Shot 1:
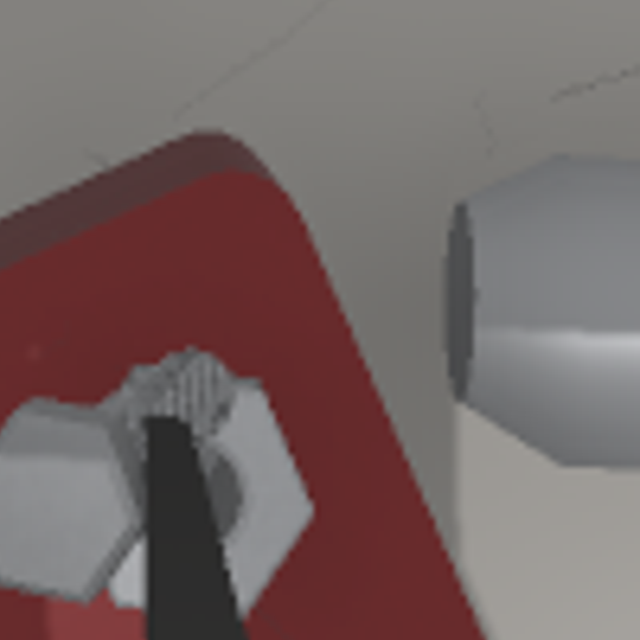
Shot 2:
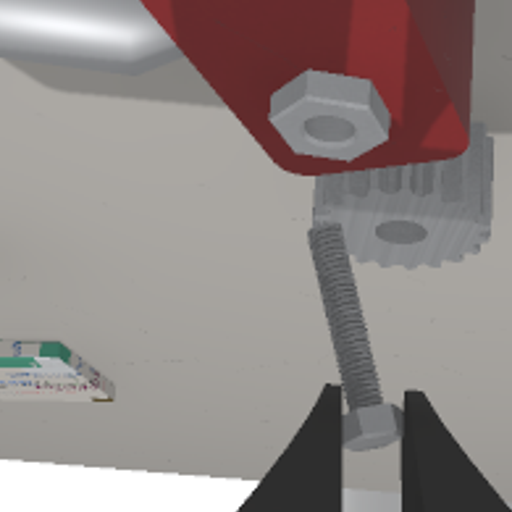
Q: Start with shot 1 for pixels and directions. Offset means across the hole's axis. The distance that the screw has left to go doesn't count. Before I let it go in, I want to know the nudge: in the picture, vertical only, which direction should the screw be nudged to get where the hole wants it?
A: Down
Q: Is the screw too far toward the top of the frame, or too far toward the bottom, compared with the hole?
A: Too far toward the top
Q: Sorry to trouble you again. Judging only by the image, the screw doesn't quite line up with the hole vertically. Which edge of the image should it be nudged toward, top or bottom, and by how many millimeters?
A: Bottom, 7.8 mm
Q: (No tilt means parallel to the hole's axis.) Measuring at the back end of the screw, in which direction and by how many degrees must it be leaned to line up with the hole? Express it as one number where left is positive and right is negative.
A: -16°
